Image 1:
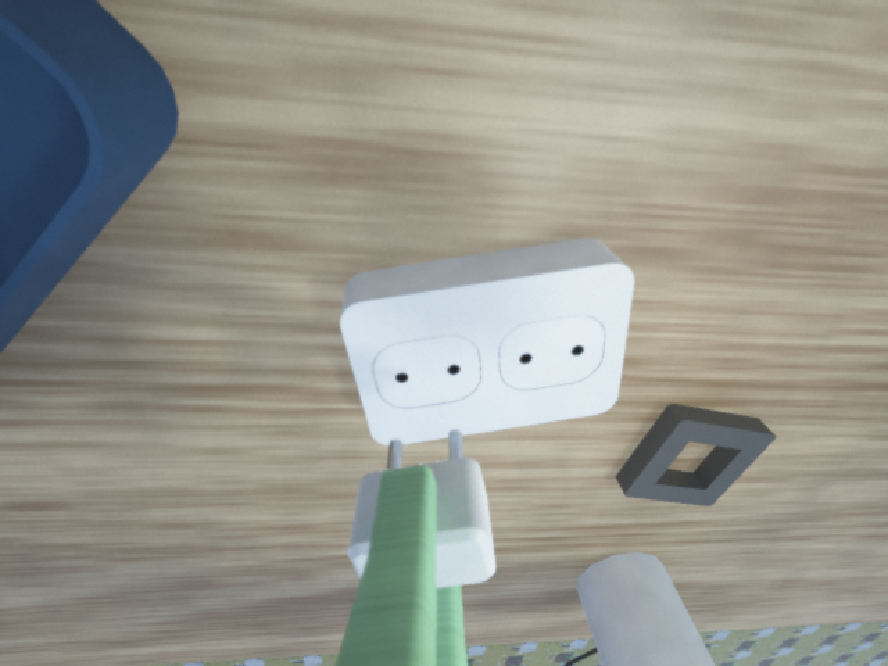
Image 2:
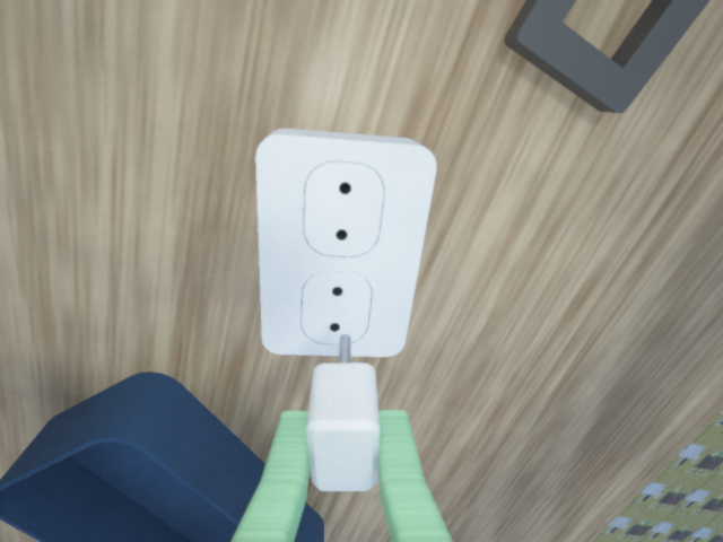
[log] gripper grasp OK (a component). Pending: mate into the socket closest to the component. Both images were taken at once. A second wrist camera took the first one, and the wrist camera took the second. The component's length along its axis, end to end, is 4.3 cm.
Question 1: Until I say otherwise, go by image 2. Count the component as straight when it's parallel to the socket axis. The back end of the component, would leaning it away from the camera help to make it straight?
No

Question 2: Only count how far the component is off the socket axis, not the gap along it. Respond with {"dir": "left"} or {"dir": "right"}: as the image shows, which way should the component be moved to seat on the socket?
{"dir": "left"}

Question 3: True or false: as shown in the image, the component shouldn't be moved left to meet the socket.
False

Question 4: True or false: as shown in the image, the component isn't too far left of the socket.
True

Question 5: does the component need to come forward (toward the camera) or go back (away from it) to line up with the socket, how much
forward, 3.9 mm

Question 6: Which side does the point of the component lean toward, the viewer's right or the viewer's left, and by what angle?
The viewer's right, 4°

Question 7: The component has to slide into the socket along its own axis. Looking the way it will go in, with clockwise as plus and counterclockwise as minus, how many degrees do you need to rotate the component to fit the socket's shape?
+5°
